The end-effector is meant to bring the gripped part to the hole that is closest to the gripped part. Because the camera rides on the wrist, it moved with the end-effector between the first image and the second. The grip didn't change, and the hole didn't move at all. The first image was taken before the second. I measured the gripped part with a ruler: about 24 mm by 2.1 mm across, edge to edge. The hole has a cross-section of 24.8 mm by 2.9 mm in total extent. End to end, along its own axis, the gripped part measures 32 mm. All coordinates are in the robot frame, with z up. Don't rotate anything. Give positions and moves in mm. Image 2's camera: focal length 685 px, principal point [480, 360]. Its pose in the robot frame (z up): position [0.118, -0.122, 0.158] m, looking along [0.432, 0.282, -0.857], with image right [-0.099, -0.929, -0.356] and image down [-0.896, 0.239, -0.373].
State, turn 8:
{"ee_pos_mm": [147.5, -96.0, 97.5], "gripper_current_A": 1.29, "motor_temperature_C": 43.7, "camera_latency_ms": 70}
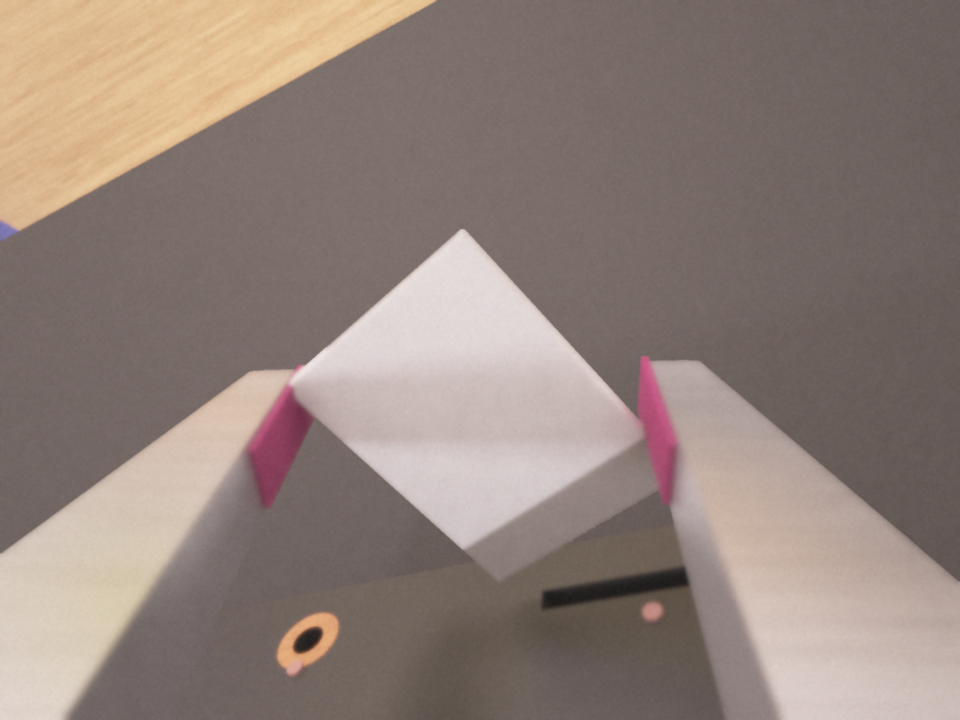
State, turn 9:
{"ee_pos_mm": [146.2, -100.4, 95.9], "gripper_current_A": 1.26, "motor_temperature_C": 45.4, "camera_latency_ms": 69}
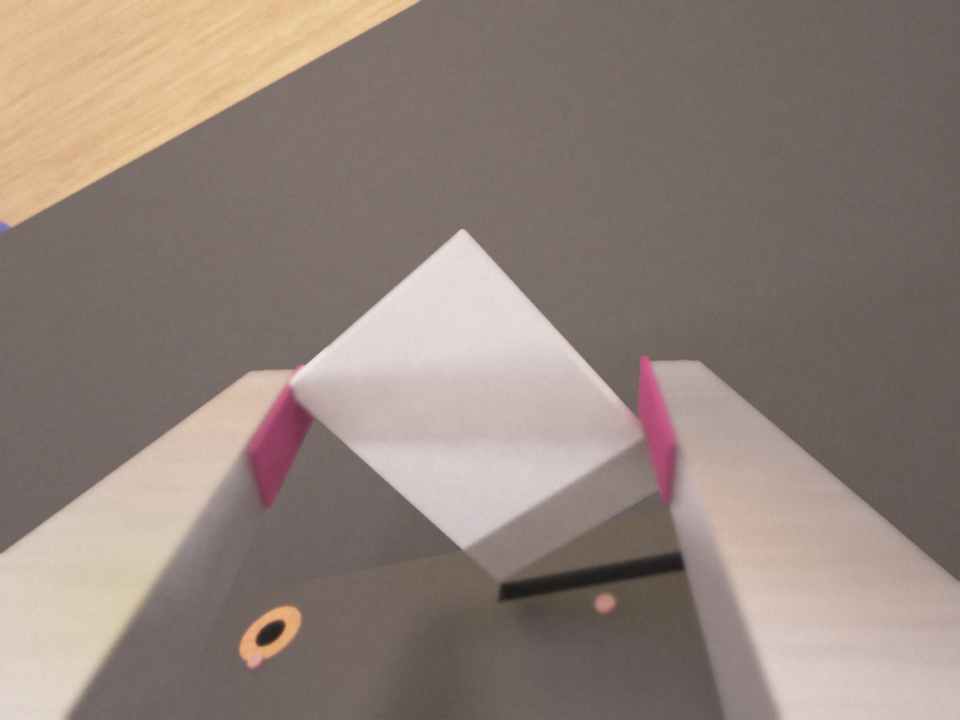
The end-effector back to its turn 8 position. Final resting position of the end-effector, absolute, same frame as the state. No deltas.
[147.5, -96.0, 97.5]
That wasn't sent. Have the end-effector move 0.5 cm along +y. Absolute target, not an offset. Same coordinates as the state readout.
[146.2, -95.4, 95.9]
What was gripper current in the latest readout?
1.26 A
